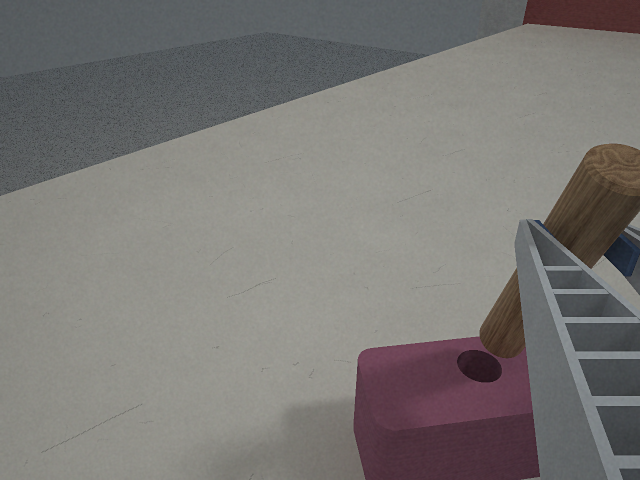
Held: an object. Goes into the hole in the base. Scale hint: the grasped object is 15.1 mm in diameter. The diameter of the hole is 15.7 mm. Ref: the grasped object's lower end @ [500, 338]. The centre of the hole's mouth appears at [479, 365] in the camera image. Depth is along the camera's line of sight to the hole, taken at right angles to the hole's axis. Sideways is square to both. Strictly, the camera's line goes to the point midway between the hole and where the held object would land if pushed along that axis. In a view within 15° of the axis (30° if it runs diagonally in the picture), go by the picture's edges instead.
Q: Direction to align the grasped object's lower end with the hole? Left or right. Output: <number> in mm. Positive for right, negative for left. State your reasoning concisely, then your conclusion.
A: Tip at [500, 338], hole at [479, 365]
Gap along the axis ≈ 13.9 mm
Pushed straight in, it lands at [492, 367]
Its miss has a component of 13.4 px right
Scale that way ≈ 3.0 px/mm
Offset = 13.4 / 3.0 = 4.5 mm
=> -4.5
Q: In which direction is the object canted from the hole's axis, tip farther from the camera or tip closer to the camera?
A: farther
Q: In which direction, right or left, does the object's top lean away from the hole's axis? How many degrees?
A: right, 9°
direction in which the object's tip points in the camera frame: [0.00, 0.60, 0.80]
